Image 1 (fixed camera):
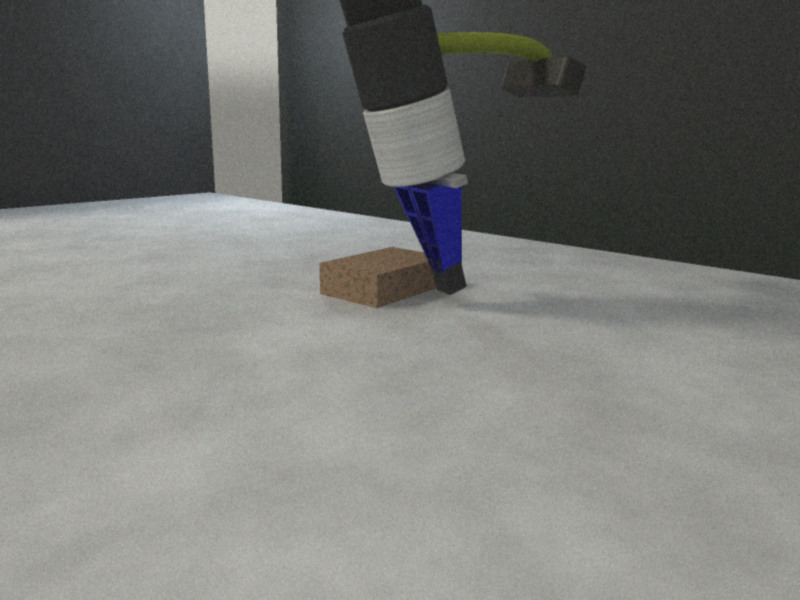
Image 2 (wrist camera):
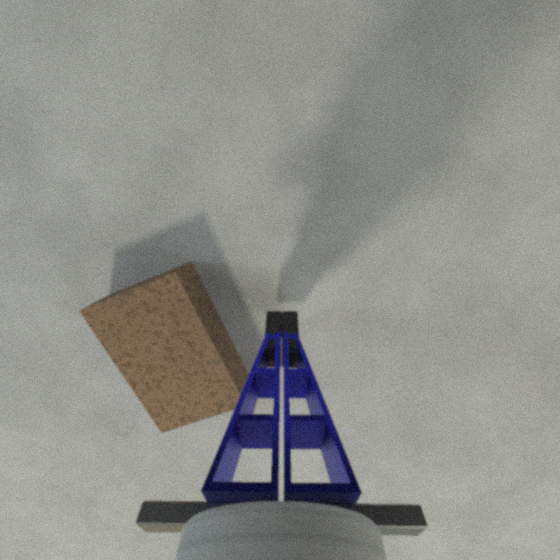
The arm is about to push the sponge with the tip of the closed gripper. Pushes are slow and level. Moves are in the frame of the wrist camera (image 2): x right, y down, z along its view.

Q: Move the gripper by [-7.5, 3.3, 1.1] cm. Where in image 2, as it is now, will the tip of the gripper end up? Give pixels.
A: [168, 367]

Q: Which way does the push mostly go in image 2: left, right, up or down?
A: left

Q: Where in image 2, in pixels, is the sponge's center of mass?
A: [176, 348]

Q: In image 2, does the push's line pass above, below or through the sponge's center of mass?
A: Below it

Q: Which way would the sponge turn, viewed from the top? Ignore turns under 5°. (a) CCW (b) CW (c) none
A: b

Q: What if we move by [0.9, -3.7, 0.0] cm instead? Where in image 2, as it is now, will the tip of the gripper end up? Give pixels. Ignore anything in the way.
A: [297, 261]

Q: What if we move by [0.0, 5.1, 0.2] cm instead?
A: [281, 400]

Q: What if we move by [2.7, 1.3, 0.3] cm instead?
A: [325, 340]

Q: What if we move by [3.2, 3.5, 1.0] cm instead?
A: [330, 370]

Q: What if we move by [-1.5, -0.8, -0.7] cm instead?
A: [257, 309]

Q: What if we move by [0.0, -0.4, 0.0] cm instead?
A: [281, 313]
